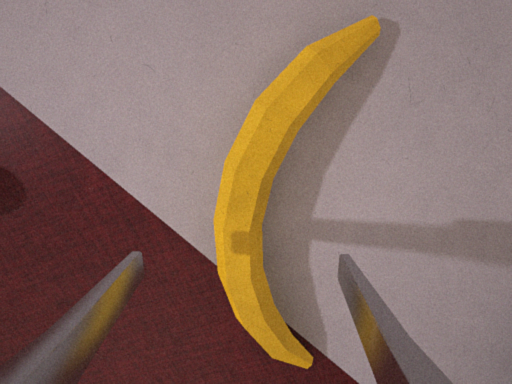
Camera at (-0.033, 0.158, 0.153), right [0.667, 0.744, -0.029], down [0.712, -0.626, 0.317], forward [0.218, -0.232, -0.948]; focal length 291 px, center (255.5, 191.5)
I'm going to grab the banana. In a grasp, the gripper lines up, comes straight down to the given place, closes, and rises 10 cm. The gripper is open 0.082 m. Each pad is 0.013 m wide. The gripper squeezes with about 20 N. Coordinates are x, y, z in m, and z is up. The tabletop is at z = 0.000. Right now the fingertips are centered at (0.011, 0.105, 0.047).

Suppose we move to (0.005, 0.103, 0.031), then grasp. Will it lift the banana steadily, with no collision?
No.
